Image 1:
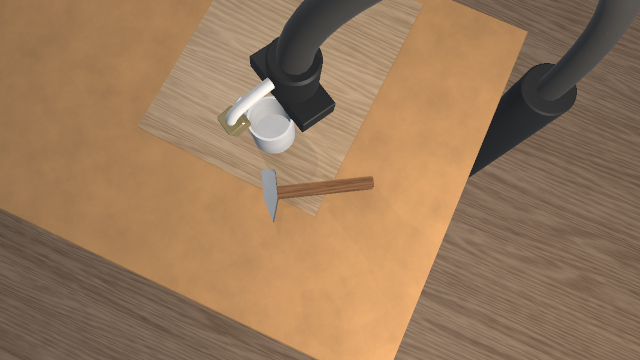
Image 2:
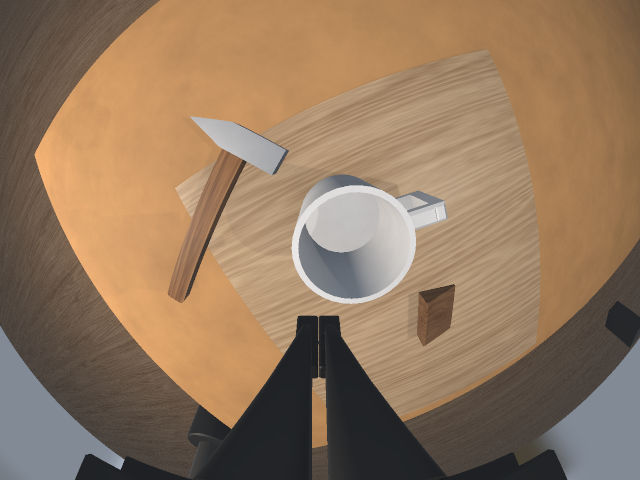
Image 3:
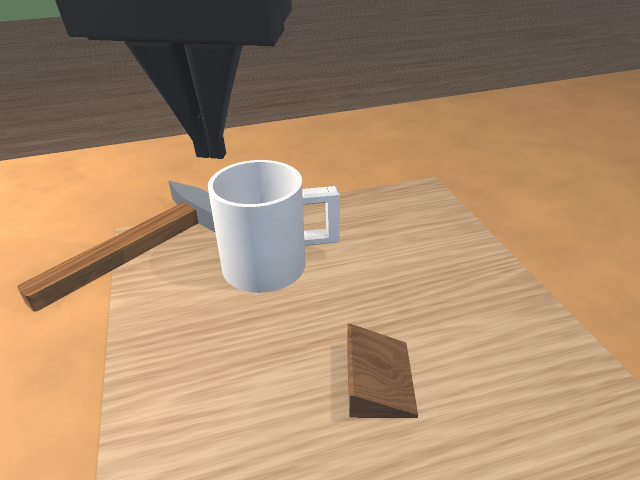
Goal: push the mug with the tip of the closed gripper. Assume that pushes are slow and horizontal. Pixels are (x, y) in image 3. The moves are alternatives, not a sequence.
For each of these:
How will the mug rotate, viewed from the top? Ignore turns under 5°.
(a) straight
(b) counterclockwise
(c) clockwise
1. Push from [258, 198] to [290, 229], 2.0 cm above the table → c
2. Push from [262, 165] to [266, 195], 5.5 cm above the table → a
